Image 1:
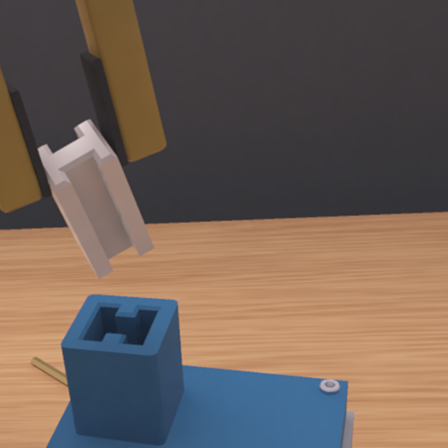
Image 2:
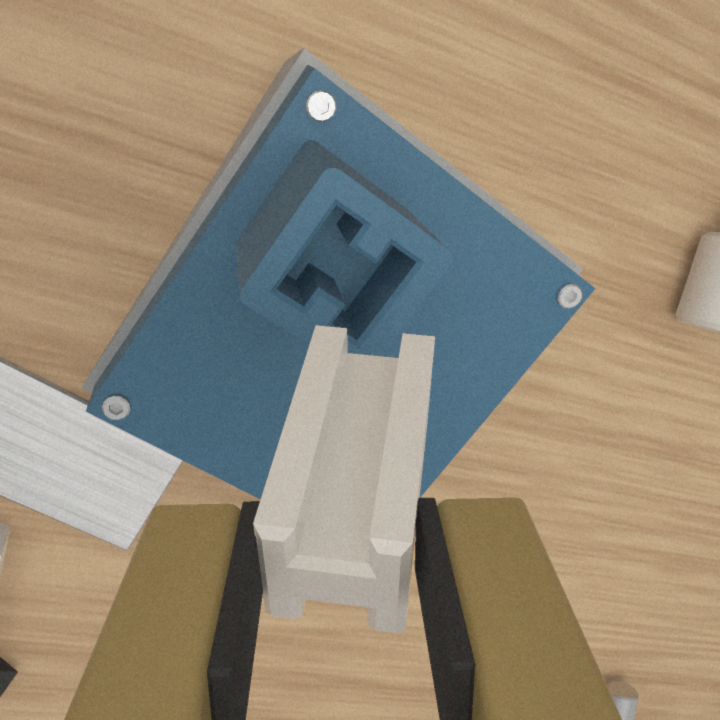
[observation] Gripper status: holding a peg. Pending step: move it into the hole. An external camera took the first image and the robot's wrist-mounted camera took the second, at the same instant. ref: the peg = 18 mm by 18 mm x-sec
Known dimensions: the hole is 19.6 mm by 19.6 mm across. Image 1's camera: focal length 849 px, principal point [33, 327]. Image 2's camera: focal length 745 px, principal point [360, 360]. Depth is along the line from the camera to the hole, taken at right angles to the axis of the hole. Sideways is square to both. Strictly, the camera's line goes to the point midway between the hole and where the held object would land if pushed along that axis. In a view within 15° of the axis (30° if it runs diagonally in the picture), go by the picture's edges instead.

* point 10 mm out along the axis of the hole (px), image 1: [117, 296]
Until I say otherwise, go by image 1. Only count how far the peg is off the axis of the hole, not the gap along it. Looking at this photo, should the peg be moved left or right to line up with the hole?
It should be moved left.
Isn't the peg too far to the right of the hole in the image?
Yes
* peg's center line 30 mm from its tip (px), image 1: [83, 177]
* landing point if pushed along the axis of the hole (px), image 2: [345, 305]
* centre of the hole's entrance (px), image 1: [120, 322]
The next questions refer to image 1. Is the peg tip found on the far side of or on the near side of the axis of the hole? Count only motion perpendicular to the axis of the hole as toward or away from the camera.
near side
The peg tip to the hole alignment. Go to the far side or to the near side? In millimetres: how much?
far side, 5.7 mm
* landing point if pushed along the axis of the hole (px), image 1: [125, 332]
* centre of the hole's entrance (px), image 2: [347, 277]
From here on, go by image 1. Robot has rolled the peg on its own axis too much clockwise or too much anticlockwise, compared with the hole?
anticlockwise
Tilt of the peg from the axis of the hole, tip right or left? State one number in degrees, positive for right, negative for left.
12.2
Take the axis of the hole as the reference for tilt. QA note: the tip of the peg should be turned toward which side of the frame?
Left
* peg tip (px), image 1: [115, 246]
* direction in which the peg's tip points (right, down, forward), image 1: [0.36, 0.54, 0.76]
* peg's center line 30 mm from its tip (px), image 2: [344, 523]
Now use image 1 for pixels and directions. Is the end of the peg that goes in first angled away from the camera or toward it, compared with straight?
away
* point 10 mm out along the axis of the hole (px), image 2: [356, 294]
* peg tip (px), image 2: [374, 371]
